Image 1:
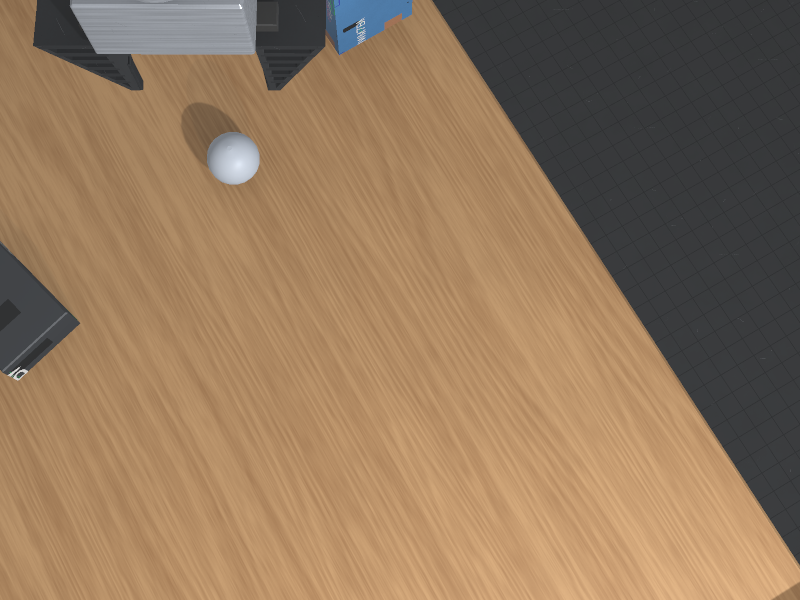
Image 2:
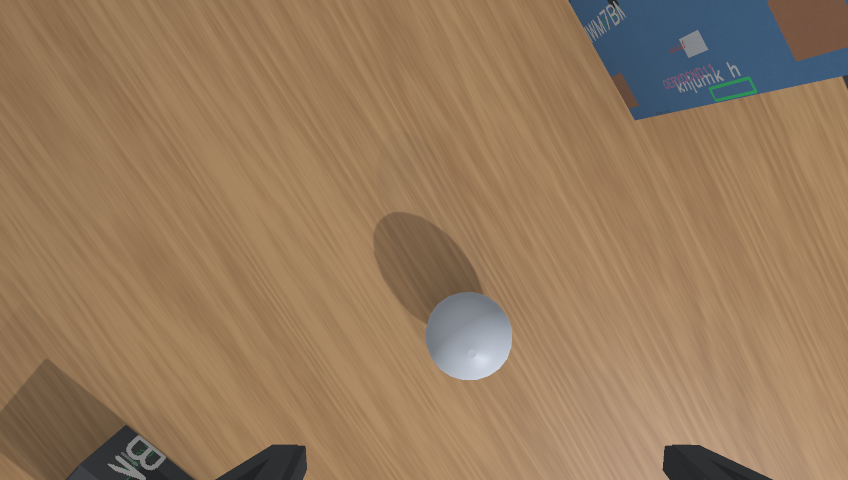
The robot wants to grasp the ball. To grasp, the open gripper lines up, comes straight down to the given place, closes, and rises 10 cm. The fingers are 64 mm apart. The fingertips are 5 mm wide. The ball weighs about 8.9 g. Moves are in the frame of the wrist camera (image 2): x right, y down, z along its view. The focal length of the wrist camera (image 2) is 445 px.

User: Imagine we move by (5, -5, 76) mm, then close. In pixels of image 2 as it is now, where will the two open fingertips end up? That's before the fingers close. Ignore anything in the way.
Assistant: (378, 336) and (561, 335)

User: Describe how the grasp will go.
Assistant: It's held firmly, and lifts cleanly.

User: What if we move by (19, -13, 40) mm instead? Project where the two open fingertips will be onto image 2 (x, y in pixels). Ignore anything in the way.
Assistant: (415, 339) and (653, 337)

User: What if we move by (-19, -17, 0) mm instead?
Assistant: (200, 362) and (554, 361)
